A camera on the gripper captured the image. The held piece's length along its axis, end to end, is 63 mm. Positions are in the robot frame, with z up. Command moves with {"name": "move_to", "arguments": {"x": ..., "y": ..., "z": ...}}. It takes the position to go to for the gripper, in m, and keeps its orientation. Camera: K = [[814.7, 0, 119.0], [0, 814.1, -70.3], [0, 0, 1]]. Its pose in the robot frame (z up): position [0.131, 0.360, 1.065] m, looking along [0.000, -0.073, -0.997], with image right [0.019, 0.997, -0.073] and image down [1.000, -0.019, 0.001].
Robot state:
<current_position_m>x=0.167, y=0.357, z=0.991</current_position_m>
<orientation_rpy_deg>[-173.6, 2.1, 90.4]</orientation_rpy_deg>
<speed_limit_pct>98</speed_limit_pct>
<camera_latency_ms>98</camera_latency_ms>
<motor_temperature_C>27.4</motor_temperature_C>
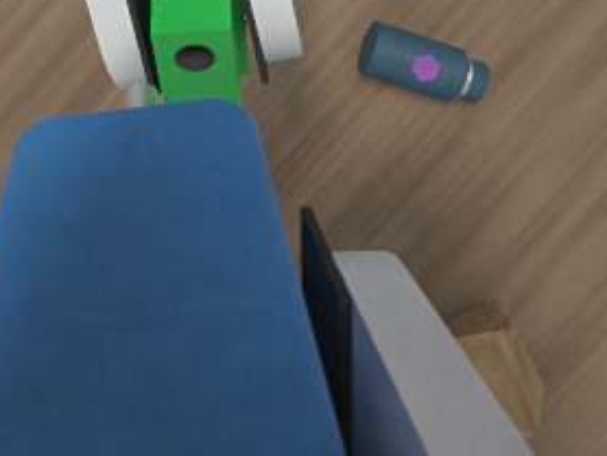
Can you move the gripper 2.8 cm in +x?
{"name": "move_to", "arguments": {"x": 0.195, "y": 0.357, "z": 0.991}}

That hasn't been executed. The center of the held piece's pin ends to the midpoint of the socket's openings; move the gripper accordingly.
{"name": "move_to", "arguments": {"x": 0.161, "y": 0.363, "z": 0.987}}
